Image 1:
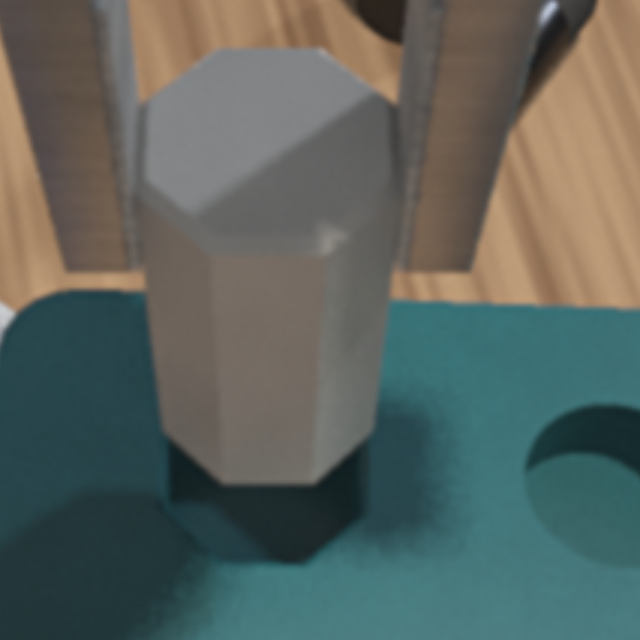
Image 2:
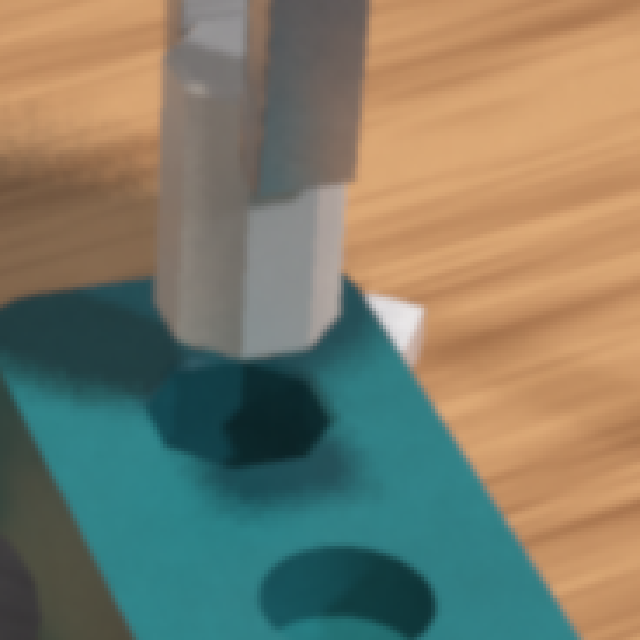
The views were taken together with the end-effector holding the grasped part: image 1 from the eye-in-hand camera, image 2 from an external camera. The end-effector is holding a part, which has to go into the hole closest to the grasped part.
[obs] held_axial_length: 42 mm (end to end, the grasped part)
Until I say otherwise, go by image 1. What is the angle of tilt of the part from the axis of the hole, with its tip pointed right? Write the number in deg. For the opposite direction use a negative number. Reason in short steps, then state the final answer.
Tip at (268, 400)
30 mm back along its center line: (268, 229)
If it were straight, that would be at (281, 229)
The difference has a component of 13.8 px left
At about 10.12 px/mm, that's 13.8 / 10.12 = 1.4 mm
Its back end leans asin(1.4 / 30) = 3° that way, so its tip points right
Answer: 3
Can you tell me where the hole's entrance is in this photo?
(264, 472)
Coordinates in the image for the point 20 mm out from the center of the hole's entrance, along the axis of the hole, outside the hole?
(271, 384)
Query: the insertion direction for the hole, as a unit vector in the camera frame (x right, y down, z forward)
[-0.05, 0.39, 0.92]
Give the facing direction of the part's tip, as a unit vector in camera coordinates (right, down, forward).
[0.00, 0.39, 0.92]
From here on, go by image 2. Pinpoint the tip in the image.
(246, 316)
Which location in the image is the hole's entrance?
(238, 409)
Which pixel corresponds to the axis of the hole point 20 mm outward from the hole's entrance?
(245, 294)
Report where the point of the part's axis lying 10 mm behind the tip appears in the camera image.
(249, 256)
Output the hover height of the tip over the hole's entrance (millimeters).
16.1
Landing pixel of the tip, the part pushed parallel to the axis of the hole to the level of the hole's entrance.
(240, 407)
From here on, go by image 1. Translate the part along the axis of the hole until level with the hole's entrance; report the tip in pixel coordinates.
(262, 469)
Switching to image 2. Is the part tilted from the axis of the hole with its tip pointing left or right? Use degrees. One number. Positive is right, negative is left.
1
